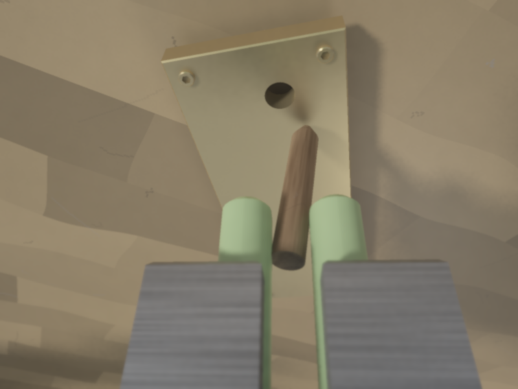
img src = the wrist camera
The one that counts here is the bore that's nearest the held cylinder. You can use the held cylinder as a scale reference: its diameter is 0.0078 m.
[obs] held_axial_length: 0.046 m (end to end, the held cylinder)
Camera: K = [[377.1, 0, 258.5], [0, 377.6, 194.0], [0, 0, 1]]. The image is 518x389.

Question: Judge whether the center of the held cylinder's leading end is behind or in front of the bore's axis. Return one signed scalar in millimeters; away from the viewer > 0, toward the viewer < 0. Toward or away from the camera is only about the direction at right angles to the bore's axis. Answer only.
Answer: 10.6
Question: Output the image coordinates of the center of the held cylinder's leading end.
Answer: (306,129)
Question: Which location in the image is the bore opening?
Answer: (279,95)
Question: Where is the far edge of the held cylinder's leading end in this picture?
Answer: (306,133)
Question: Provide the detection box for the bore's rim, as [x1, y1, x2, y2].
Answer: [264, 82, 295, 108]
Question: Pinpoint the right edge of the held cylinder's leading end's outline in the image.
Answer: (311,129)
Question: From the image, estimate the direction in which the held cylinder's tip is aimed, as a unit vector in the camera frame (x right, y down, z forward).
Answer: [0.17, -0.73, 0.66]
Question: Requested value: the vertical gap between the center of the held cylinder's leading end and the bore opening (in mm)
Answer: 2.2 mm
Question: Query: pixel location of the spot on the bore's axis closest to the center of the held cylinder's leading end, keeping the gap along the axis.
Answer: (279,100)
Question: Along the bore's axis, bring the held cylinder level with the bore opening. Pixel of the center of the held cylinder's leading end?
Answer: (306,124)
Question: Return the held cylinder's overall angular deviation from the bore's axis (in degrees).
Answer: 8 deg
